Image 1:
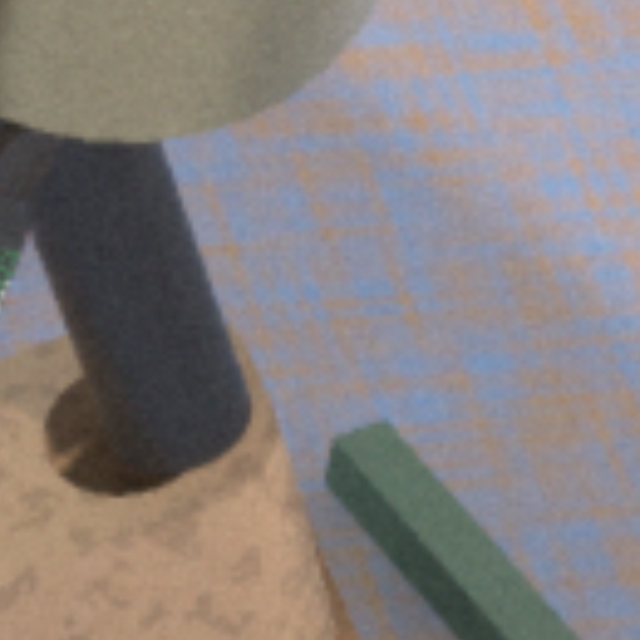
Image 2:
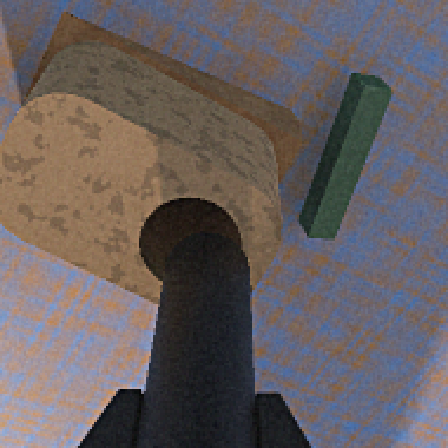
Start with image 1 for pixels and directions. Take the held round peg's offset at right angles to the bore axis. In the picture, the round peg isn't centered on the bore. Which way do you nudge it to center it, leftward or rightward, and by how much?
Leftward, 5.8 mm
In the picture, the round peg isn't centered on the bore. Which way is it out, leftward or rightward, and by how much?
Rightward, 5.8 mm
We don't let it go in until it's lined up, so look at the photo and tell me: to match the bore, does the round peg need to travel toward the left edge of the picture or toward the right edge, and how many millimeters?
Toward the left edge, 5.8 mm
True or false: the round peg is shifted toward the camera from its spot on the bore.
True
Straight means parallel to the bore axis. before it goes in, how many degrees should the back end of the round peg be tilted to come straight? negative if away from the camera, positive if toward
+4°
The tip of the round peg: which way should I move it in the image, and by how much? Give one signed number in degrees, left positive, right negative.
2°
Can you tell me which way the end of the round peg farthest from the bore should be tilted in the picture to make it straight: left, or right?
Right
